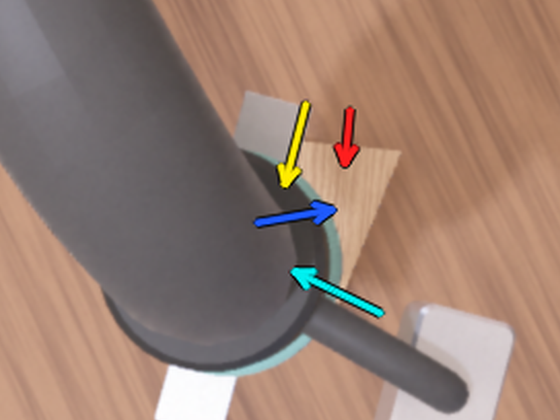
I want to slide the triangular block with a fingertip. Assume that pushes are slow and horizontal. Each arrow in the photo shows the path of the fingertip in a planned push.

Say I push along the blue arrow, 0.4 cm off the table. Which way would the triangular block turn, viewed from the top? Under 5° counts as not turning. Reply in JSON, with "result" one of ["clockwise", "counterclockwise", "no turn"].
{"result": "no turn"}
